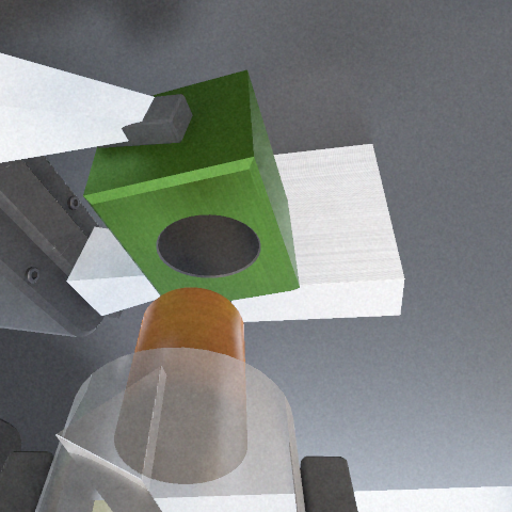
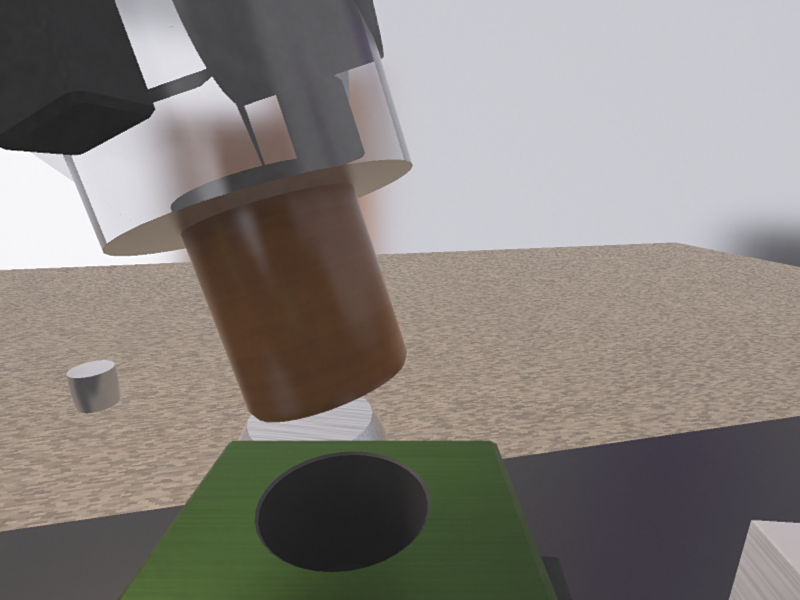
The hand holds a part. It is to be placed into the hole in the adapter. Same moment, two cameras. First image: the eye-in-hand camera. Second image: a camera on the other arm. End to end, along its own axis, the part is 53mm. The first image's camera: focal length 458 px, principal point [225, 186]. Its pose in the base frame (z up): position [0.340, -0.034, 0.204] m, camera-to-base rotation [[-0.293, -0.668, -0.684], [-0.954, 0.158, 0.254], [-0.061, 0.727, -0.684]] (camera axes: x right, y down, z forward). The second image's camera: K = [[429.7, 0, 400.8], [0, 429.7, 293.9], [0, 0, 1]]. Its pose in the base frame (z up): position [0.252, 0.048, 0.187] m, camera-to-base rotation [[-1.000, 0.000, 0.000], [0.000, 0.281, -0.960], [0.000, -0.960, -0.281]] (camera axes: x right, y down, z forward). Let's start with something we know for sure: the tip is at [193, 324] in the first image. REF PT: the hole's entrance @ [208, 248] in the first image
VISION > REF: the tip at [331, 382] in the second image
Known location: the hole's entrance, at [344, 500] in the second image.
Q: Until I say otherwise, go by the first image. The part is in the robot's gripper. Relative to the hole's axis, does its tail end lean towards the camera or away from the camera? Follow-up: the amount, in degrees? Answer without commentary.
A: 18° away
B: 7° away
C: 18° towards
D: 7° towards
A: C
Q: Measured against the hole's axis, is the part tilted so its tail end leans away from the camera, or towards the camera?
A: Towards
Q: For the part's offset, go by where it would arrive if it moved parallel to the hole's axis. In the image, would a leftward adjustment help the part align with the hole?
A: No
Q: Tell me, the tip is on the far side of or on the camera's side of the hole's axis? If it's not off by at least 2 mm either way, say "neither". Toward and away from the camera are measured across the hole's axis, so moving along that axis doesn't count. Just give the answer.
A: neither
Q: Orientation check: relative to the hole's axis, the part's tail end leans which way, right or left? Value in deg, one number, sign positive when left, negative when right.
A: 2
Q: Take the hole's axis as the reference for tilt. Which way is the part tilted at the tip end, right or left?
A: Right
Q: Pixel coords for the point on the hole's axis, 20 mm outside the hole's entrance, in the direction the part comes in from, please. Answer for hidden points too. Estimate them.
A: [206, 330]
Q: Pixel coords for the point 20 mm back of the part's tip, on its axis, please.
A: [184, 415]
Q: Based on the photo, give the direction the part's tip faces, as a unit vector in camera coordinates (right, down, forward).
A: [0.01, -0.46, 0.89]
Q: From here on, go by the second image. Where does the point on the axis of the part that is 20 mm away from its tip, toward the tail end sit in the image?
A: [277, 228]
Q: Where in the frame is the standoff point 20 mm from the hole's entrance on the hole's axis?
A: [340, 365]
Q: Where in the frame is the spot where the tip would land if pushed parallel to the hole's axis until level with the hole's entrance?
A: [336, 513]
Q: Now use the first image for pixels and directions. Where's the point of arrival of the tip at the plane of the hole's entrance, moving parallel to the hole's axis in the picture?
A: [196, 249]
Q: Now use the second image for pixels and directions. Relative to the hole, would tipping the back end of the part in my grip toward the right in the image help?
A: Yes
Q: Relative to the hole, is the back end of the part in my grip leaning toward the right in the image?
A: No
